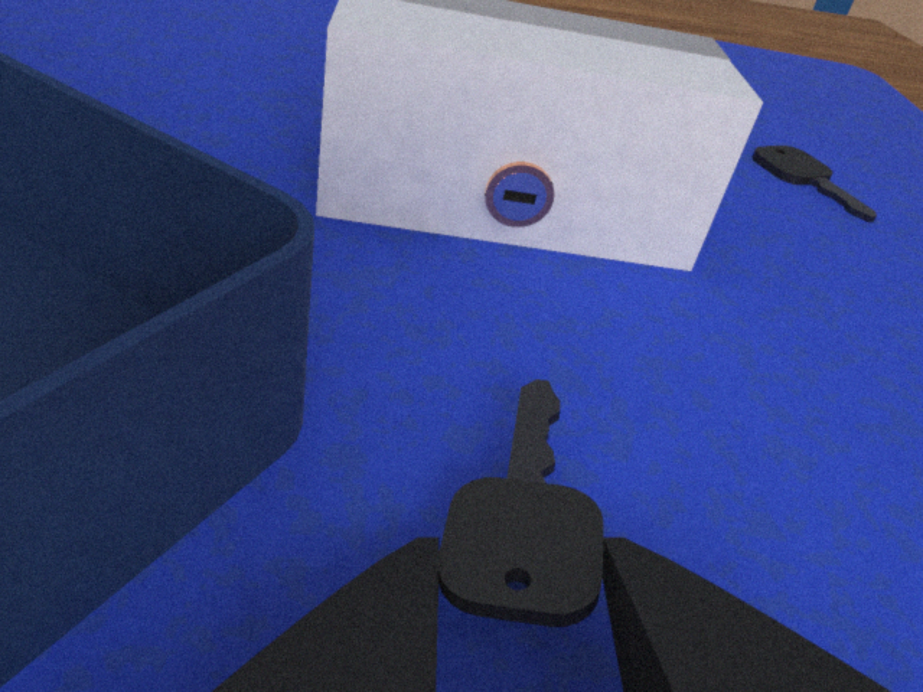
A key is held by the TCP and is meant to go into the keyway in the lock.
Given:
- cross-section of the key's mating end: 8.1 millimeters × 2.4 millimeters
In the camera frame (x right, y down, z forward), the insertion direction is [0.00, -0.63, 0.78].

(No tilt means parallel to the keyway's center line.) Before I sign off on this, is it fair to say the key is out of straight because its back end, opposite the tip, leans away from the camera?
No
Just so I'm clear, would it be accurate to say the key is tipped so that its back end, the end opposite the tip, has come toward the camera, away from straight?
Yes
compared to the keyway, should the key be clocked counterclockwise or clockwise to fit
clockwise
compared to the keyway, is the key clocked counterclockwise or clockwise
counterclockwise
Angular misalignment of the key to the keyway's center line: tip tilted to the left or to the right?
right
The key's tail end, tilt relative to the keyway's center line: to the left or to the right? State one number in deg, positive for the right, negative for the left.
-9.1
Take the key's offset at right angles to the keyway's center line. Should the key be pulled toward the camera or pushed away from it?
pulled
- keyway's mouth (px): (519, 197)
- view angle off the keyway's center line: 28.1°
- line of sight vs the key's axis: 39.7°
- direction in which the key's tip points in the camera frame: [0.16, -0.60, 0.78]
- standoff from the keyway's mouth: 69.3 mm
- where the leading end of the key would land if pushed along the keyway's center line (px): (520, 214)
